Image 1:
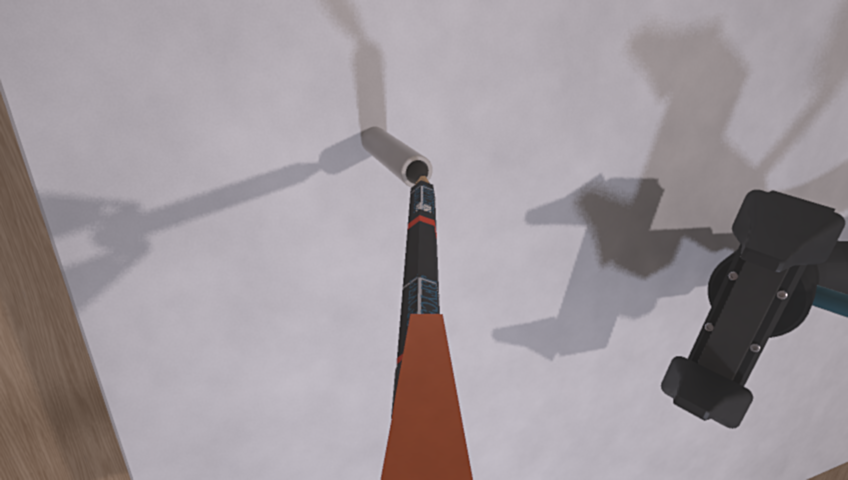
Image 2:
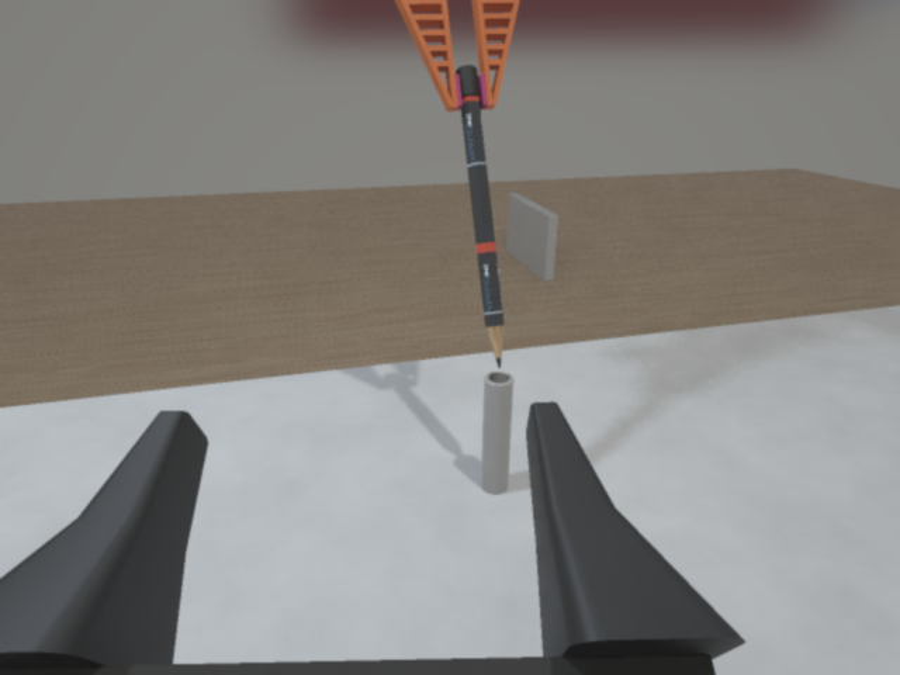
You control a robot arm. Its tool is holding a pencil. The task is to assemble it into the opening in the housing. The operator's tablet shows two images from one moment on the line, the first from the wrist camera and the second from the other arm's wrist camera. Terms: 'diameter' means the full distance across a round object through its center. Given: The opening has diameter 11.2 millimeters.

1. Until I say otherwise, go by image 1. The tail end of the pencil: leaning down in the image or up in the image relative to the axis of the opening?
down

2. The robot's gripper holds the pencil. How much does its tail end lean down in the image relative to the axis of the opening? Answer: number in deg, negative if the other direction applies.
+1.9

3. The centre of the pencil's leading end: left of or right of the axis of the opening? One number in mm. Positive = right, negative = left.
+0.7

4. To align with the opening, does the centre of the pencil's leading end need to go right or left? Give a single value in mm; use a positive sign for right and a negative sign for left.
-0.7

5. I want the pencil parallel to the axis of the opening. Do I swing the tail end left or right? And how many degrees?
21.3 degrees right

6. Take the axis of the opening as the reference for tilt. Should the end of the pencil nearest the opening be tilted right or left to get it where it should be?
left
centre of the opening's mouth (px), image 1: (417, 172)
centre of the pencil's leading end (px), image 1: (423, 175)
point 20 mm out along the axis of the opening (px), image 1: (433, 184)
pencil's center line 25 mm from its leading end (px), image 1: (422, 195)
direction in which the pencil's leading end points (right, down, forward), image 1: [0.00, -0.44, 0.90]
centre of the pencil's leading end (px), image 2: (499, 368)
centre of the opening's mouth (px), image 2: (498, 377)
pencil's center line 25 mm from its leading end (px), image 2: (494, 319)
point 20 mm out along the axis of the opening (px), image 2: (500, 342)
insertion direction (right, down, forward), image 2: [0.00, 0.91, 0.41]
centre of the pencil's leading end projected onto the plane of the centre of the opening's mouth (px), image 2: (499, 378)
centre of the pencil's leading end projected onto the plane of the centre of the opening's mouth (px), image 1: (418, 171)

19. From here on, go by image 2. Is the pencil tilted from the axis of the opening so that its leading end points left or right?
right

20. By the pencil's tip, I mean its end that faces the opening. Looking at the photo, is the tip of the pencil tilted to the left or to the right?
To the right.
